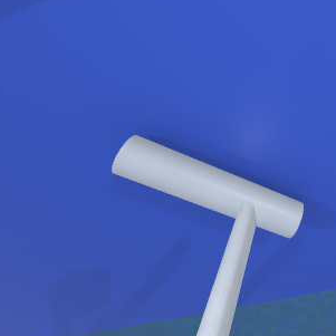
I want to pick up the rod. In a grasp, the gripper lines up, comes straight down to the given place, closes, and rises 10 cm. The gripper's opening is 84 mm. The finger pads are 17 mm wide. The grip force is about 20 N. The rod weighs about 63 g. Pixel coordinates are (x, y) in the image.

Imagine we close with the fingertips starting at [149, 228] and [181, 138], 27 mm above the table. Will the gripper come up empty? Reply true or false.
true
